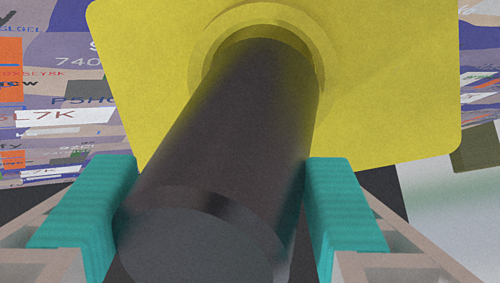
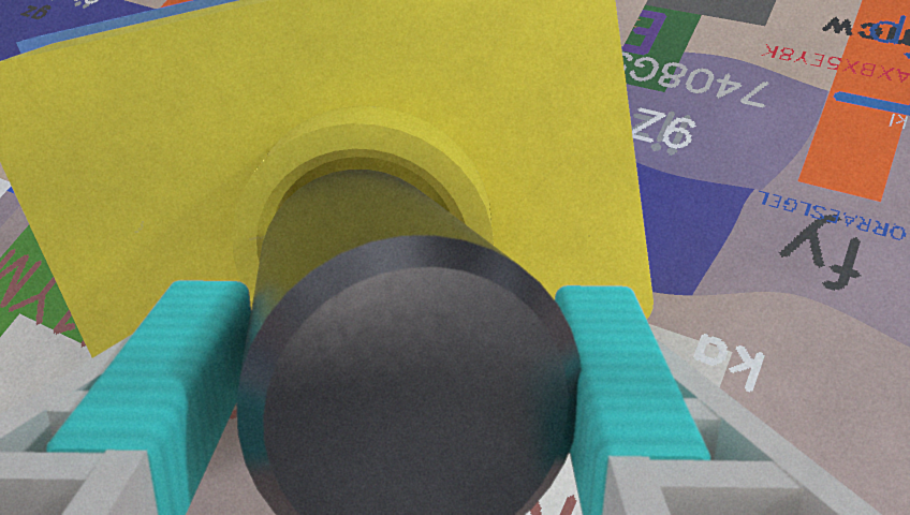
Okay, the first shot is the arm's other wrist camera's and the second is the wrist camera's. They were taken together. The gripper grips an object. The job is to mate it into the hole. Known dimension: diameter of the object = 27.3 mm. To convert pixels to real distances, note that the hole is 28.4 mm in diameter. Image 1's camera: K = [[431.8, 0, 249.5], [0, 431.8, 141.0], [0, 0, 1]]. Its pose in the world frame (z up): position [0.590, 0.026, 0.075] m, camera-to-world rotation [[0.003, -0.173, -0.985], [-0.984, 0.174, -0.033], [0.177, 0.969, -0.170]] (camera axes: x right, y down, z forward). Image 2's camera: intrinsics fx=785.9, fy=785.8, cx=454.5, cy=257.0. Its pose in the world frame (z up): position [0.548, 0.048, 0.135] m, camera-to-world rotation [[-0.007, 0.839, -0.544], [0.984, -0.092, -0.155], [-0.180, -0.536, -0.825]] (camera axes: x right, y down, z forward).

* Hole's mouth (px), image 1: (263, 81)
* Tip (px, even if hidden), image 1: (264, 87)
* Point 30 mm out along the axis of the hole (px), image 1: (267, 122)
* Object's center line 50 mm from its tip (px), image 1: (205, 236)
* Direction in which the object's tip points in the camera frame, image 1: [0.21, -0.56, 0.80]
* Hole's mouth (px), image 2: (363, 251)
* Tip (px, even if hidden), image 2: (358, 262)
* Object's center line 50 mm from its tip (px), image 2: (409, 388)
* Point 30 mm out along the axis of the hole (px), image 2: (334, 357)
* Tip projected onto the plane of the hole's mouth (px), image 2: (361, 250)
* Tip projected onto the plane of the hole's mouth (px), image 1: (264, 82)
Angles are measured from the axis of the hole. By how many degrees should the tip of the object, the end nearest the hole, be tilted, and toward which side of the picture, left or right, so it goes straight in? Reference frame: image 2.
8° to the right
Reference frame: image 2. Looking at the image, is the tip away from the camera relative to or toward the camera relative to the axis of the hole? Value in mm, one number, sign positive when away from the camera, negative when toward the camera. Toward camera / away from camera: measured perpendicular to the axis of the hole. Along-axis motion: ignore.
0
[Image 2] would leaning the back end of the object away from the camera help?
yes
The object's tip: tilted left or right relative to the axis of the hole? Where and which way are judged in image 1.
Right
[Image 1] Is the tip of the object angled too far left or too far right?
Too far right
